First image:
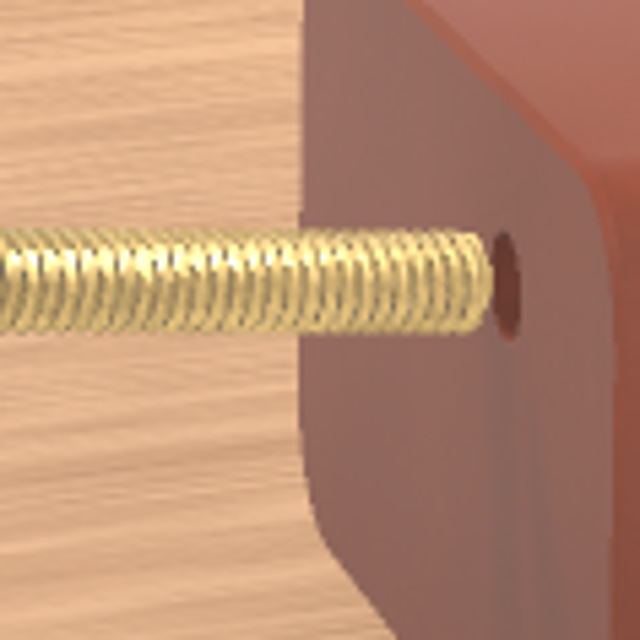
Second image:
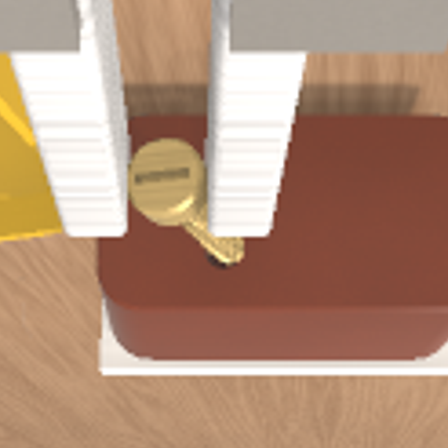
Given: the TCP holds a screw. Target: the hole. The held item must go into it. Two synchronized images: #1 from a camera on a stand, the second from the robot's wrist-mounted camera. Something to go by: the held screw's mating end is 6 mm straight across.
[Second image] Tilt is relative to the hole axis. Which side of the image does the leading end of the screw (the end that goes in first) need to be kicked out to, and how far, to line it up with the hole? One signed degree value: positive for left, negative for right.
15°
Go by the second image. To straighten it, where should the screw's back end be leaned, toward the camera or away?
It should be leaned away from the camera.
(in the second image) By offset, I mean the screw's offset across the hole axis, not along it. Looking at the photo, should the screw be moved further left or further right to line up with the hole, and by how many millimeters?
Further left, 1.1 mm
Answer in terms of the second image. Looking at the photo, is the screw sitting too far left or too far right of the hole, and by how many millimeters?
Too far right, 1.1 mm
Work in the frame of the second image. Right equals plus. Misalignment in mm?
1.1 mm
